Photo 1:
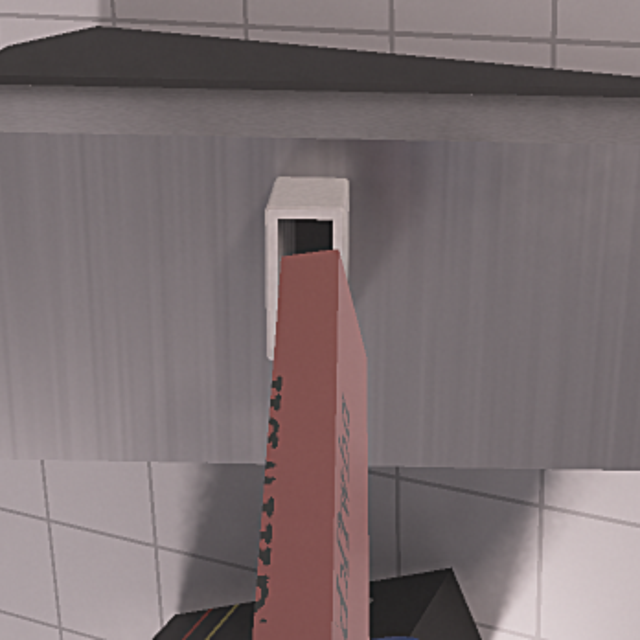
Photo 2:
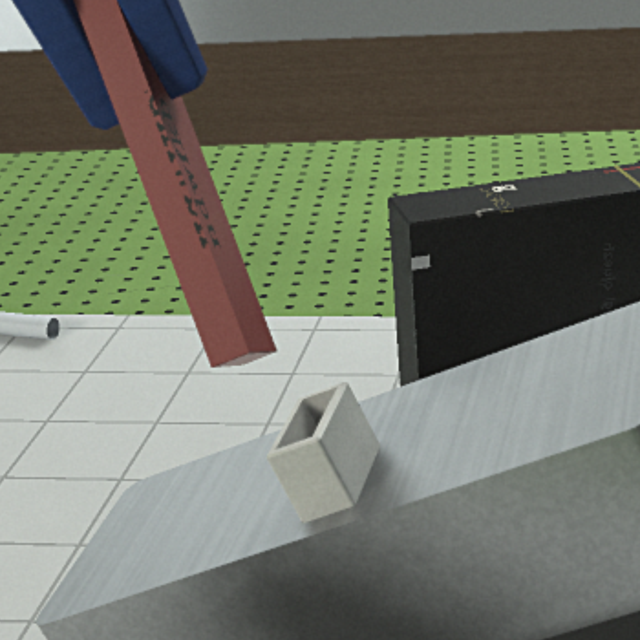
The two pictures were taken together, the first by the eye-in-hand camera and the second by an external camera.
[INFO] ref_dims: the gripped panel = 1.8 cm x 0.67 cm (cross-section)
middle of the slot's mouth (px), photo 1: [305, 286]
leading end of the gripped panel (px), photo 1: [325, 307]
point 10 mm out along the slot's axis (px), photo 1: [299, 316]
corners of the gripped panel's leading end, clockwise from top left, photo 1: [281, 255], [339, 247], [366, 356], [313, 362]
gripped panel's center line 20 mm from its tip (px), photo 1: [321, 441]
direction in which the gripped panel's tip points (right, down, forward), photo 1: [-0.02, -0.63, 0.78]
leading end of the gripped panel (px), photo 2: [245, 359]
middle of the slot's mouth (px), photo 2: [307, 417]
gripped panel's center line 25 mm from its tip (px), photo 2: [193, 219]
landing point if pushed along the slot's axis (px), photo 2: [285, 432]
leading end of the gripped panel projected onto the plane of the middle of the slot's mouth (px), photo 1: [331, 264]

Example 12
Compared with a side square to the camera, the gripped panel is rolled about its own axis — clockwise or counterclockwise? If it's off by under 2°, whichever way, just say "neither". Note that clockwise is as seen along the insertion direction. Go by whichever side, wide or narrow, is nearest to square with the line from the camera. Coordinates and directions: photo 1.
counterclockwise

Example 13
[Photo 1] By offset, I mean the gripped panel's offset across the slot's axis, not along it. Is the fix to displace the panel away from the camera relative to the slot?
Yes

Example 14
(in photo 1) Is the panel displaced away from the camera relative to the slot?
No

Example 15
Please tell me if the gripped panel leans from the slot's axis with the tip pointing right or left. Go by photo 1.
left

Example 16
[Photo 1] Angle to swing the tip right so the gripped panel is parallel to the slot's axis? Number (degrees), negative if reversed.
+5

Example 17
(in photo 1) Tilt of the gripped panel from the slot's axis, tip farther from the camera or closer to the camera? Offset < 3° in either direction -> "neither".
closer

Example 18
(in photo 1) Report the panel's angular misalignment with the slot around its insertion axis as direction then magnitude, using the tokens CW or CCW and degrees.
CCW 11

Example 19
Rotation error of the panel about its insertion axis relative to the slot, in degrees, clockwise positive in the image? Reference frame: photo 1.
-11

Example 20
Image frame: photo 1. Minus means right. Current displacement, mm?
-2.9 mm

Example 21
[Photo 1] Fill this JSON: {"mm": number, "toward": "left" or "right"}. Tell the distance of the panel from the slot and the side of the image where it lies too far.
{"mm": 2.9, "toward": "right"}

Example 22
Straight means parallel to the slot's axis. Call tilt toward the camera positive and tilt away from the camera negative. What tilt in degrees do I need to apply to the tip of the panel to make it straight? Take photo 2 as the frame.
-21°

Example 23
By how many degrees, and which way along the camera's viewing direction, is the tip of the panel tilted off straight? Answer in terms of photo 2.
21° toward the camera

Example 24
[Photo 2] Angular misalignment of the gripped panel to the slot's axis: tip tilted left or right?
left

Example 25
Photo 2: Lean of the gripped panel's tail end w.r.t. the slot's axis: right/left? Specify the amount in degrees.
8° right
